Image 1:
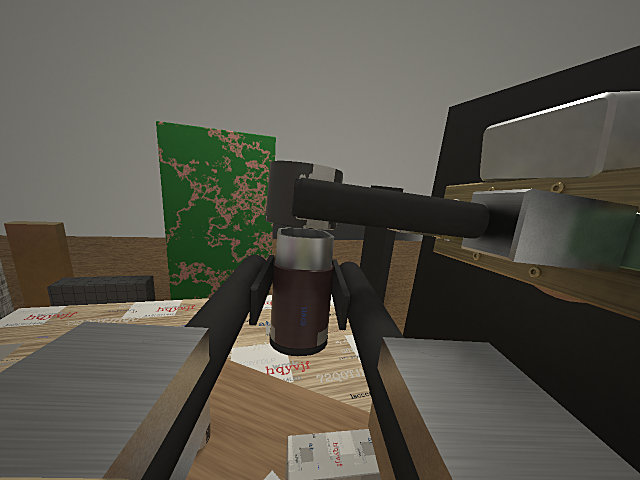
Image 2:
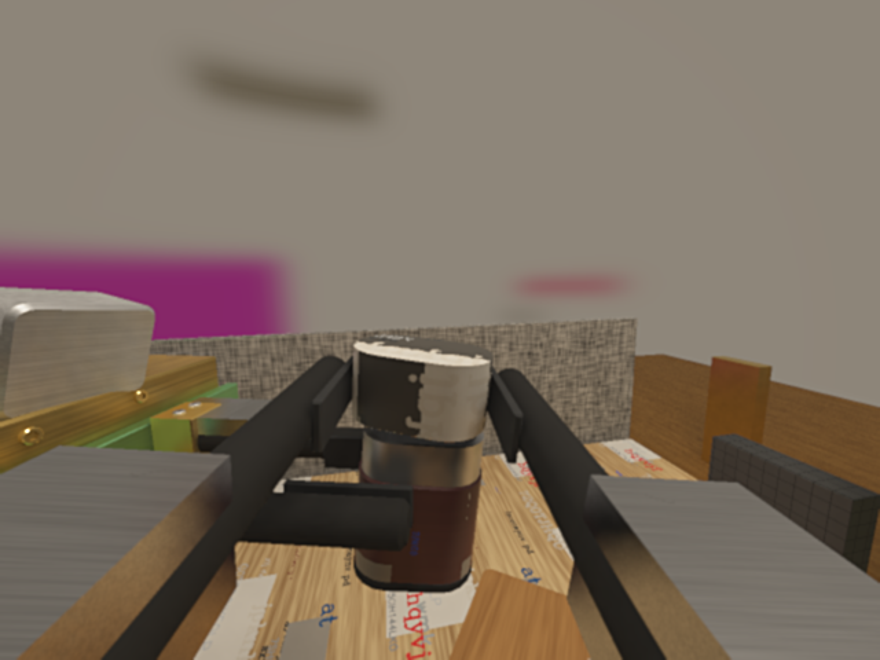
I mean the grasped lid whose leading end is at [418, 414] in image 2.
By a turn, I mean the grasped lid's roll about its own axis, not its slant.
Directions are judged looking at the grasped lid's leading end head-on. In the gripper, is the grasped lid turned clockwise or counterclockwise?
counterclockwise

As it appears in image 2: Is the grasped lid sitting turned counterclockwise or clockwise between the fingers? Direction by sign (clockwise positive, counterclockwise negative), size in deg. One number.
14

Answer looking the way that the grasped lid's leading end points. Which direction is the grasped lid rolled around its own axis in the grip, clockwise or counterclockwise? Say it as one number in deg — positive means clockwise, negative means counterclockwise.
14
